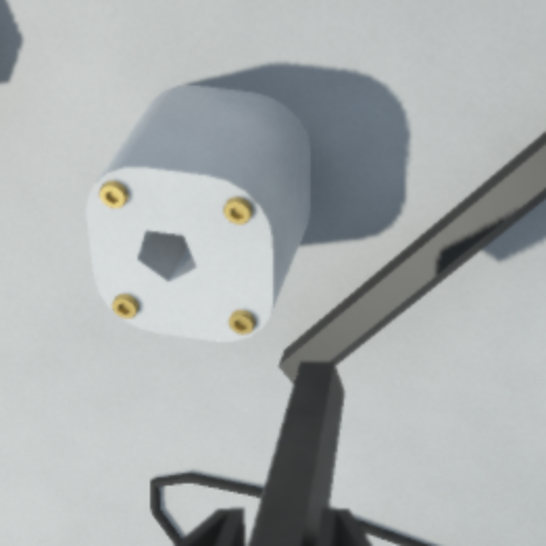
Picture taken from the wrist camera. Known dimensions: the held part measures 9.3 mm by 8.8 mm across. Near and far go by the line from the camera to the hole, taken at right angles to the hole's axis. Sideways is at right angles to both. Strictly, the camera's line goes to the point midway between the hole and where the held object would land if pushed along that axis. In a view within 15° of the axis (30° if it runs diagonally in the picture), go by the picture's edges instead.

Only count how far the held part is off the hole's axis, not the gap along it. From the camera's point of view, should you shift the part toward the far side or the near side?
The near side
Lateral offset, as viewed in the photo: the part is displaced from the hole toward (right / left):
Right
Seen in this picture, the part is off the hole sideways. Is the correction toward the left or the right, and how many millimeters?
Toward the left, 32 mm
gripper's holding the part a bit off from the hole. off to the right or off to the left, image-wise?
to the right
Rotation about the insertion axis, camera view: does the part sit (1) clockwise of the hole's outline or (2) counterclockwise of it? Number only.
2
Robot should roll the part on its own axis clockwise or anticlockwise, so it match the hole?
clockwise
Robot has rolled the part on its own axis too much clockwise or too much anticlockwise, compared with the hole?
anticlockwise
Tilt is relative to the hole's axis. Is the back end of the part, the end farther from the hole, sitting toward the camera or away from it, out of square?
Toward the camera
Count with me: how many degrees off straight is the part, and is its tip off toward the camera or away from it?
25 degrees, away from the camera.
